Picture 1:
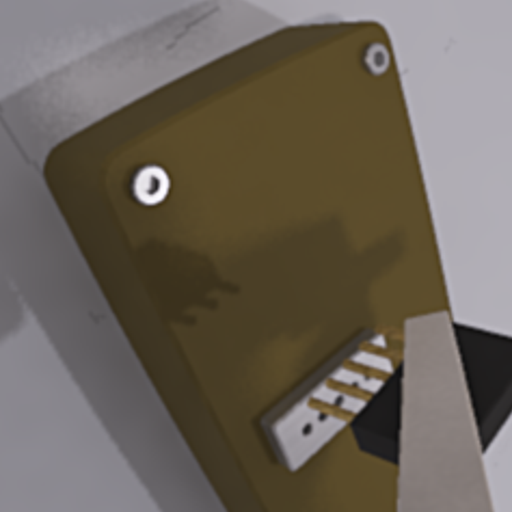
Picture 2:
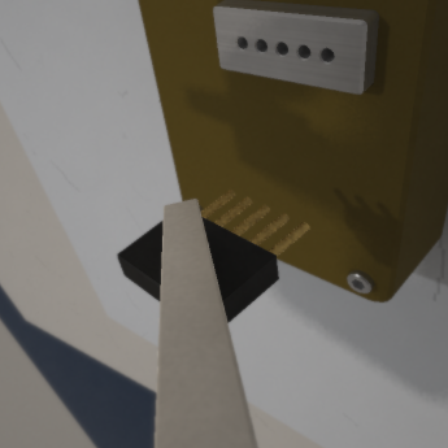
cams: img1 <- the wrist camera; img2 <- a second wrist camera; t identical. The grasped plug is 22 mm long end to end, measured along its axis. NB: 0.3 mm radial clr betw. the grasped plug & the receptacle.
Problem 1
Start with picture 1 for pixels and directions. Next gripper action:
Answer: Swing the grasped plug's tail end 5° toward the bottom of the picture and 3° toward the viewer, pivoting on its leading end. Roll it 2° clockwise, as seen from its tail end. Move the grasped plug 5.0 mm toward the bottom of the picture and 17.8 mm away from the viewer. Then push it straight in.
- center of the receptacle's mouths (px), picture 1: (339, 401)
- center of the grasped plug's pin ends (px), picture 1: (346, 364)
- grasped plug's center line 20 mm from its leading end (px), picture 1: (487, 409)
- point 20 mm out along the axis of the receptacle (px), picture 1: (438, 451)
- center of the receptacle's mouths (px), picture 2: (281, 49)
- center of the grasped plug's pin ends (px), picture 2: (266, 208)
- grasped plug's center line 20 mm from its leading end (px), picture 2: (168, 287)
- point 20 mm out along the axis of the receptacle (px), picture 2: (190, 121)
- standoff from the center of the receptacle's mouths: 13.4 mm
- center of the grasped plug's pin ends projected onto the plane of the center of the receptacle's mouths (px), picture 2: (317, 160)
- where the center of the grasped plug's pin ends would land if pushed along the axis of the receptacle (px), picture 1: (278, 334)
